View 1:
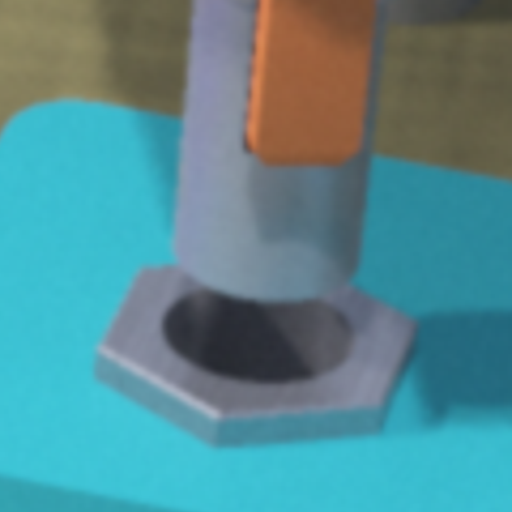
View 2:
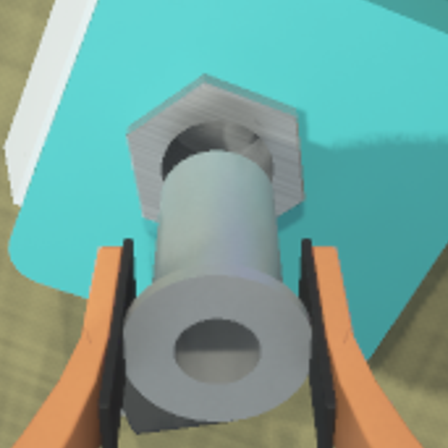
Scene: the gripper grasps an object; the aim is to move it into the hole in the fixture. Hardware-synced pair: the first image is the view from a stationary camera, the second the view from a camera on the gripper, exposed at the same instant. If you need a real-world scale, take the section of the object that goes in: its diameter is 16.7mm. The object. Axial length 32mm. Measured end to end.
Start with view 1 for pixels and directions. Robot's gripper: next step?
It's lined up and straight, so guide it straight in.
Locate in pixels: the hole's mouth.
[258, 332]
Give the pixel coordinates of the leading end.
[266, 253]
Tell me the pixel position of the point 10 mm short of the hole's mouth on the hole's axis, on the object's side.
[268, 235]
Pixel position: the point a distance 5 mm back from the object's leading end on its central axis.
[271, 203]
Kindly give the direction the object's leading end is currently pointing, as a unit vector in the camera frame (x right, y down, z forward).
[-0.07, 0.80, 0.60]
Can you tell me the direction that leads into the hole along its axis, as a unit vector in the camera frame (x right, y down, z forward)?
[-0.07, 0.80, 0.60]
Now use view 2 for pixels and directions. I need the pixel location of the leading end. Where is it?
[217, 199]
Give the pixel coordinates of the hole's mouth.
[217, 170]
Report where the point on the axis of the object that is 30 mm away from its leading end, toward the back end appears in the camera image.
[217, 342]
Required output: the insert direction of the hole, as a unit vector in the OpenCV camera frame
[0.00, -0.48, 0.88]
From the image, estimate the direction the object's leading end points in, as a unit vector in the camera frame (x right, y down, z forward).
[0.00, -0.48, 0.88]
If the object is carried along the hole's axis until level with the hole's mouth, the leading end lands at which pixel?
[217, 170]
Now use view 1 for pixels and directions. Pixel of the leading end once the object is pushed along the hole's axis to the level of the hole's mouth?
[258, 332]
